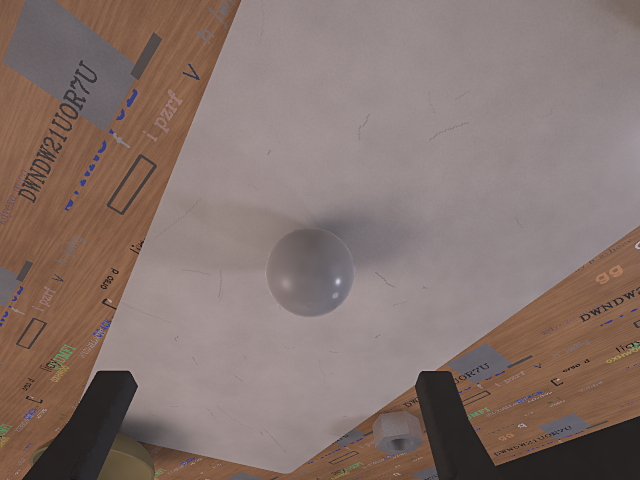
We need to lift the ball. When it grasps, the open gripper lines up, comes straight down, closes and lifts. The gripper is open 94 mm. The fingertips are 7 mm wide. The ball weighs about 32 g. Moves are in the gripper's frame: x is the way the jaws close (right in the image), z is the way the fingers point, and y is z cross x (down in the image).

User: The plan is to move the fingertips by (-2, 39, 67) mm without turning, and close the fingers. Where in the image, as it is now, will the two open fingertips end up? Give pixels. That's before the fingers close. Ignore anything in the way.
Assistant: (203, 307) and (370, 308)

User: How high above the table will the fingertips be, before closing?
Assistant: 25 mm

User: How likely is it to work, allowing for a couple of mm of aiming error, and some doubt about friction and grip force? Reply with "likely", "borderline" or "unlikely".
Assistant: unlikely
